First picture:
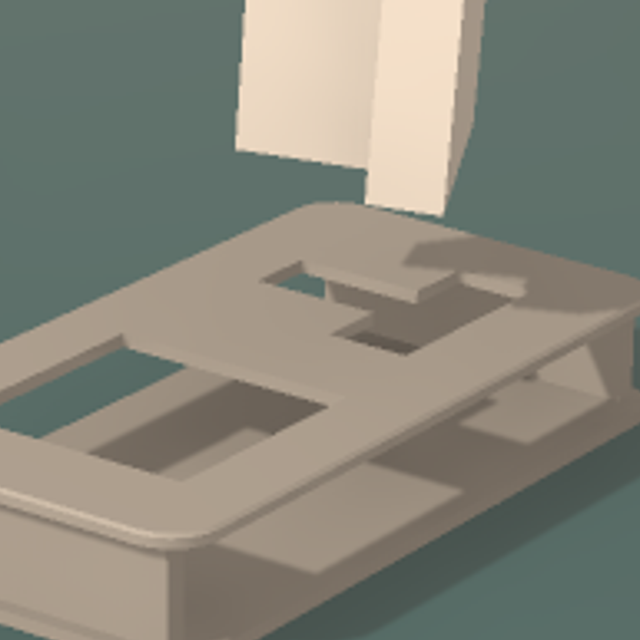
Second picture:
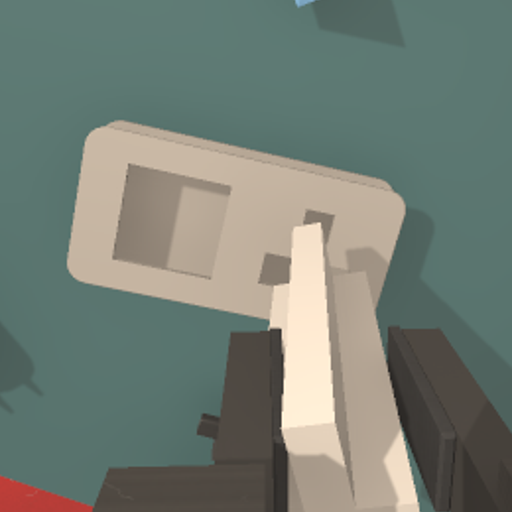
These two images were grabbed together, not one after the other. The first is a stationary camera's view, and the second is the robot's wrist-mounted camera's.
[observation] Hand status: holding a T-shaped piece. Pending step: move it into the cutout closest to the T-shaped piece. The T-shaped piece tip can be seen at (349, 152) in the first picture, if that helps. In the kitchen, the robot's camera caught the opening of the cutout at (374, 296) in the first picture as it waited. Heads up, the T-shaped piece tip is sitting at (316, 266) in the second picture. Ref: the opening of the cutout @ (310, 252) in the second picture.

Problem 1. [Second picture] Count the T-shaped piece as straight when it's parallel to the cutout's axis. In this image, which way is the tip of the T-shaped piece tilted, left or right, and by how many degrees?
Right, 6 degrees

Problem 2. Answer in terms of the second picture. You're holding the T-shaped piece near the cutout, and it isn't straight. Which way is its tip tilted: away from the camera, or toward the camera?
toward

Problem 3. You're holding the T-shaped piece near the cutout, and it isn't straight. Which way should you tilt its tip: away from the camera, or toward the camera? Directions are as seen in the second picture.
away

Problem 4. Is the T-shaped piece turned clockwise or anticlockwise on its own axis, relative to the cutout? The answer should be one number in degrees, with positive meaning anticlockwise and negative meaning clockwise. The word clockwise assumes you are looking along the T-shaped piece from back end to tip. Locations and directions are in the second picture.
26

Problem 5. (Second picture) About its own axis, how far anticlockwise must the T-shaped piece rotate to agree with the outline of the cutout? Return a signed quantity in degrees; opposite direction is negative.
-26

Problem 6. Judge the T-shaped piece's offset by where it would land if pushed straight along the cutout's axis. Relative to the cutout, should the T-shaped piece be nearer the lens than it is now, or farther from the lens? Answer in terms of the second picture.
Farther

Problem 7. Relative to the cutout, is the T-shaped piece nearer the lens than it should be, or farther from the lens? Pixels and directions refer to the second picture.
Nearer
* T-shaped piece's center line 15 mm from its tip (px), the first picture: (360, 26)
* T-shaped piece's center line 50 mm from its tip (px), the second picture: (323, 433)
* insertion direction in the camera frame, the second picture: [-0.02, -0.22, 0.98]
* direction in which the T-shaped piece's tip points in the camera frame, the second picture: [0.06, -0.31, 0.95]
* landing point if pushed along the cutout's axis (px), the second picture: (310, 242)
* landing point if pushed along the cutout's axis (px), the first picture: (347, 291)

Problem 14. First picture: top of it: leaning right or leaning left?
right

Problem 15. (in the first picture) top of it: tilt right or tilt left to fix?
left
